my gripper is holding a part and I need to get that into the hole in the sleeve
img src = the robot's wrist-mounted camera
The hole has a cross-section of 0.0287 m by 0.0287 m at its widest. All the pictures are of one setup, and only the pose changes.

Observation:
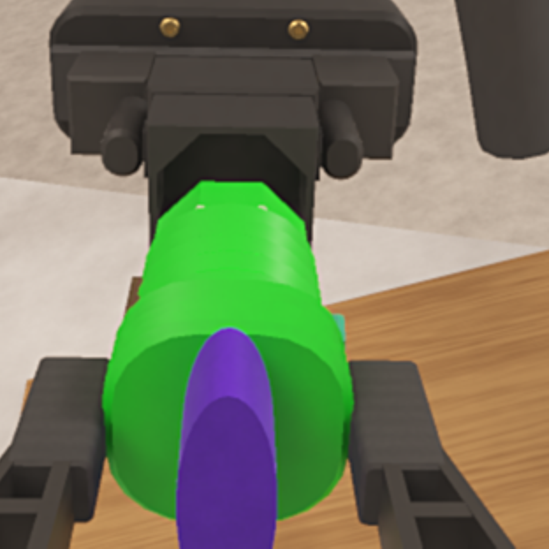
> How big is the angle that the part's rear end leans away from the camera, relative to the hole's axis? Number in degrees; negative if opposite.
0.0
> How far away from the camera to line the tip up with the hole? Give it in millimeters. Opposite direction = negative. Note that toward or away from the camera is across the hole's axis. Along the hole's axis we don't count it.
0.0
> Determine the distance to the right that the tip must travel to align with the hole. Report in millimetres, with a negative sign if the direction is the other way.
0.0
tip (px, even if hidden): (230, 244)
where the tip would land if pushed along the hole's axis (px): (231, 203)

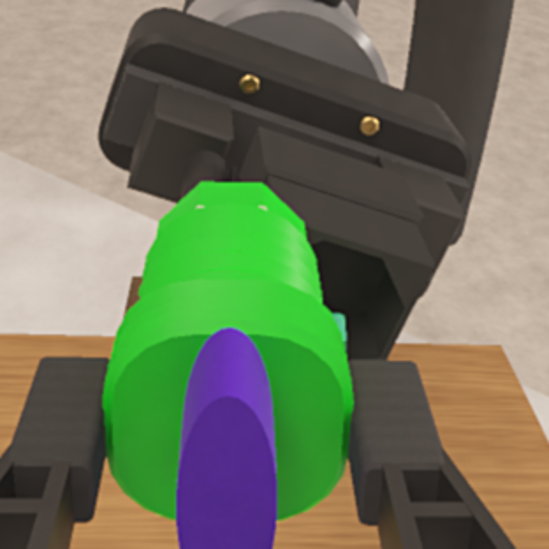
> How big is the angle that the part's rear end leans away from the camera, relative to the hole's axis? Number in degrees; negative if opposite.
-1.0
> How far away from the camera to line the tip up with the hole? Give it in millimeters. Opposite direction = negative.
20.3
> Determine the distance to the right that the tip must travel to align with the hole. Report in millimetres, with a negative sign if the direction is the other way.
14.9
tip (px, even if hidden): (230, 244)
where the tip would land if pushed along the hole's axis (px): (230, 229)
